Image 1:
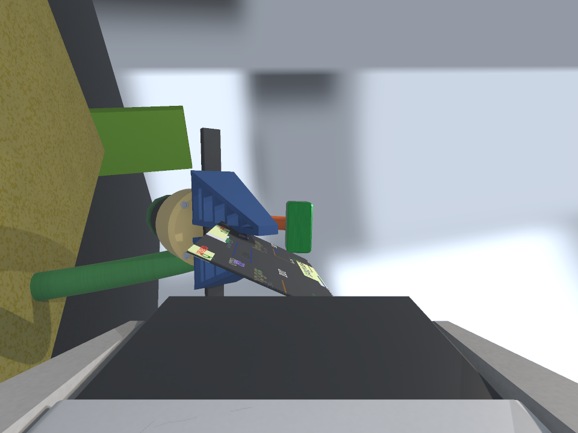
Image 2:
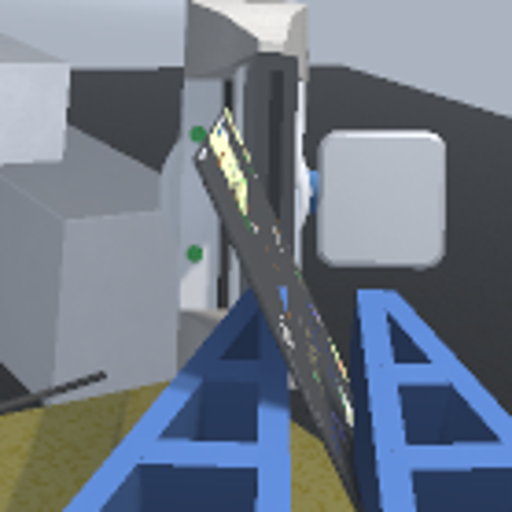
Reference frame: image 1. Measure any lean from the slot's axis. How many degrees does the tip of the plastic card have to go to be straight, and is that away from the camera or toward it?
5°, away from the camera
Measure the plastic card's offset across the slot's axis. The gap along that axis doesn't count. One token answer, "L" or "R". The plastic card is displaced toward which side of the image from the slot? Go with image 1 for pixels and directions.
L
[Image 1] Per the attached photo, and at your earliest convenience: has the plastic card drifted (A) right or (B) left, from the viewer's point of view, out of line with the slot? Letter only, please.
B
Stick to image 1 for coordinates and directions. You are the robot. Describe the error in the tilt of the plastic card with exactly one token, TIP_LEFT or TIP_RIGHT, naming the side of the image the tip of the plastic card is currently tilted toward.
TIP_RIGHT
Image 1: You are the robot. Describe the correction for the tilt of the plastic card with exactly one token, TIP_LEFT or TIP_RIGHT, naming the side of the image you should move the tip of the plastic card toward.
TIP_LEFT
